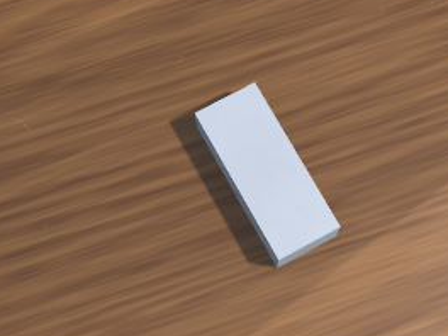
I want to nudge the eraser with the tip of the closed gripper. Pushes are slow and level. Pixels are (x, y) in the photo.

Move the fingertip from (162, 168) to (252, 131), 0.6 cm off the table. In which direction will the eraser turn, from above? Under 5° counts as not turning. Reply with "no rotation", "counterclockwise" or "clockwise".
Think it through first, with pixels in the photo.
In the photo, it goes mostly right.
The center of mass is at (266, 175).
The push's line passes above the center of mass.
Pushing right, above the center of mass, turns it clockwise.
Answer: clockwise
